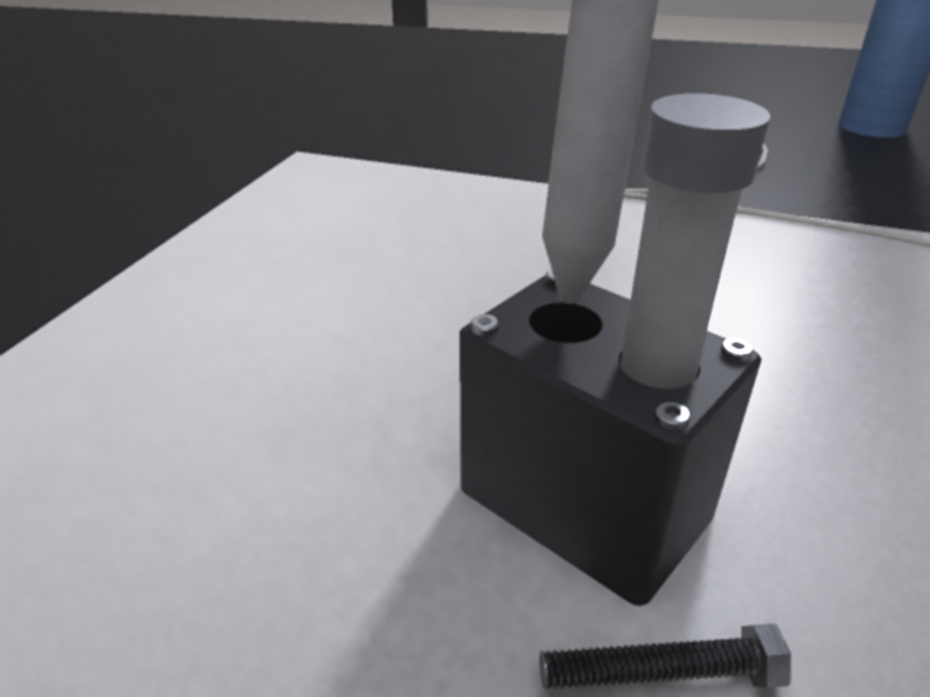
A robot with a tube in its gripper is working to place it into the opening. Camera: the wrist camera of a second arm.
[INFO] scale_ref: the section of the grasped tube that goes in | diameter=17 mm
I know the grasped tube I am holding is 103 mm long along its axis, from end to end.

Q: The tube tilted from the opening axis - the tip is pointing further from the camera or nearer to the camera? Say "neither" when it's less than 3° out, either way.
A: Nearer
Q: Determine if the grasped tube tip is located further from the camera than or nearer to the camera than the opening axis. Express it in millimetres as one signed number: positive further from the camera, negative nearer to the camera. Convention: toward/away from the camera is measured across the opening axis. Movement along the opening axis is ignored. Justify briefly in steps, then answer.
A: Tip at [569, 300], opening at [565, 321]
Gap along the axis ≈ 5.7 mm
Pushed straight in, it lands at [567, 319]
Its miss has a component of 2.3 px further from the camera
Scale that way ≈ 2.23 px/mm
Offset = 2.3 / 2.23 = 1.0 mm
So: 1.0
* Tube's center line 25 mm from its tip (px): [584, 198]
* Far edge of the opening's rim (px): [567, 302]
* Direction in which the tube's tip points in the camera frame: [-0.07, 0.89, 0.46]
